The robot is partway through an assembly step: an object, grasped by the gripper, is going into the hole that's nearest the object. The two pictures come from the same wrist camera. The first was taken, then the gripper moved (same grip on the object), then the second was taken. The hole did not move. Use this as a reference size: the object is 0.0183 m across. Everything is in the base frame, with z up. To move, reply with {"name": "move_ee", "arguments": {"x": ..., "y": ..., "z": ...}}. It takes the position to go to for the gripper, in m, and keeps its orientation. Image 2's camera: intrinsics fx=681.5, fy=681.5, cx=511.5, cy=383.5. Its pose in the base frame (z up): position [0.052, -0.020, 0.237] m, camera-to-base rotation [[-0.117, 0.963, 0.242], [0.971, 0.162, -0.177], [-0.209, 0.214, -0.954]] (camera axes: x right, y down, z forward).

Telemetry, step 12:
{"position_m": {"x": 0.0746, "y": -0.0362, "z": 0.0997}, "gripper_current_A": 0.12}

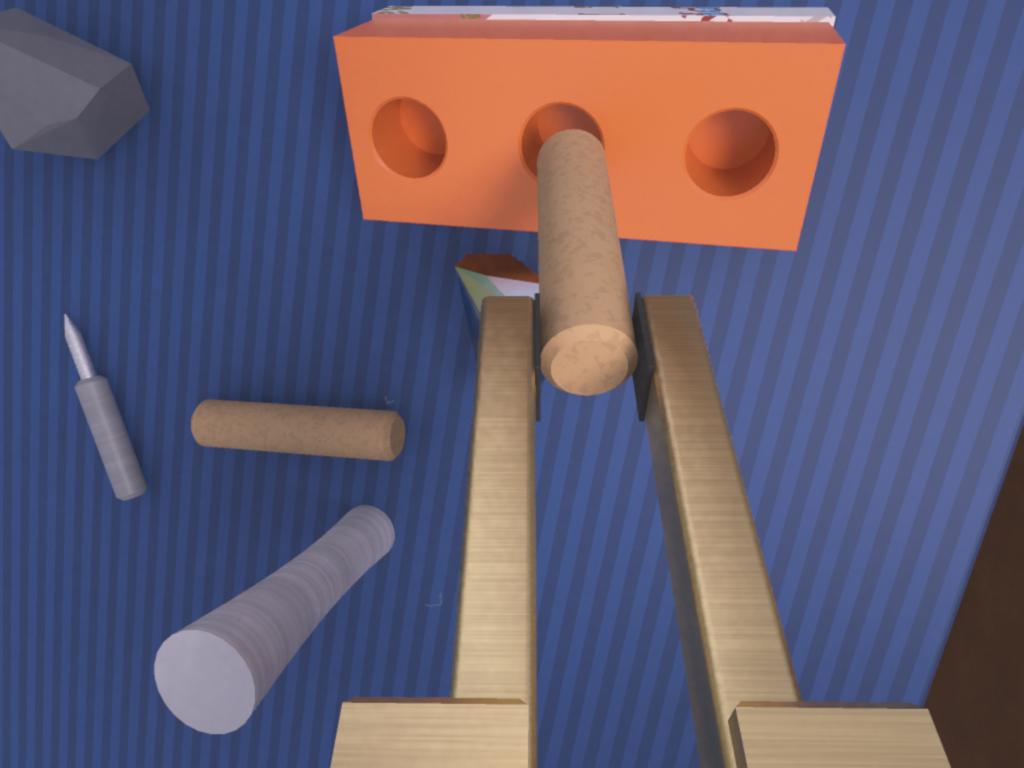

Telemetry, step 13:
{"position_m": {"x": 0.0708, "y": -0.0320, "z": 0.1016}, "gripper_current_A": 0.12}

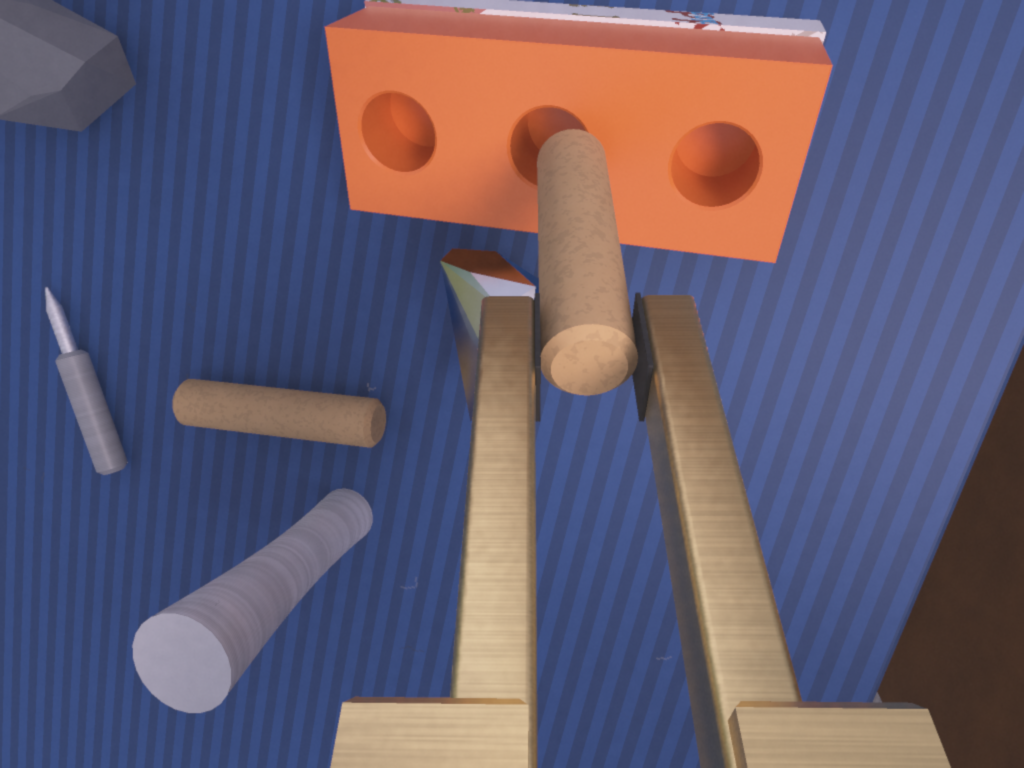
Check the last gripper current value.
0.12 A
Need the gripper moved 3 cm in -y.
{"name": "move_ee", "arguments": {"x": 0.0708, "y": -0.0620, "z": 0.1016}}
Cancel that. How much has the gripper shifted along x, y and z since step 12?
{"x": -0.0038, "y": 0.0042, "z": 0.0019}
